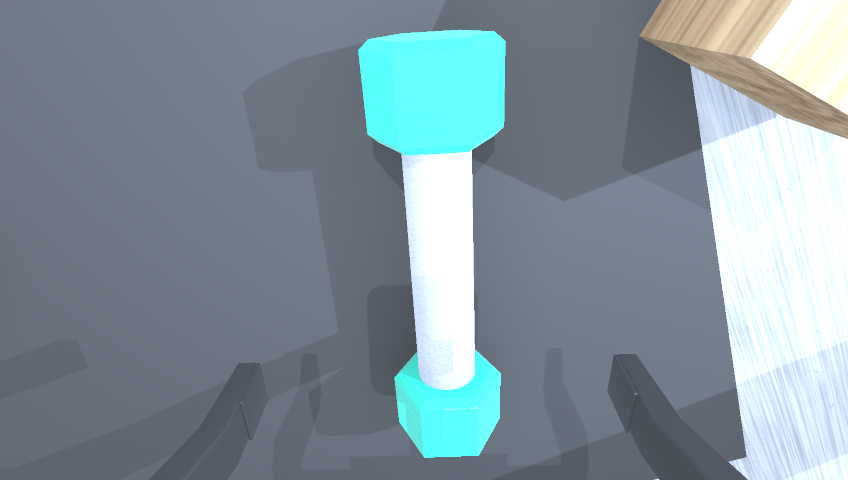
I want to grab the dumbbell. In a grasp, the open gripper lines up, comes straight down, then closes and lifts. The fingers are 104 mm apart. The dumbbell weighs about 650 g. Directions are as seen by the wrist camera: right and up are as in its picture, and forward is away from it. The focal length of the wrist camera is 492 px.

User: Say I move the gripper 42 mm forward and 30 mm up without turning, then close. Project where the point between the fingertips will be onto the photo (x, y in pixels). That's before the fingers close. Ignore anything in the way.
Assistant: (433, 268)

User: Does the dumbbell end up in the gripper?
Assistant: Yes.

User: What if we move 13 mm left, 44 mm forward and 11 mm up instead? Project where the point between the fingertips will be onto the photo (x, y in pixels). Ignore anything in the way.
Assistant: (399, 317)
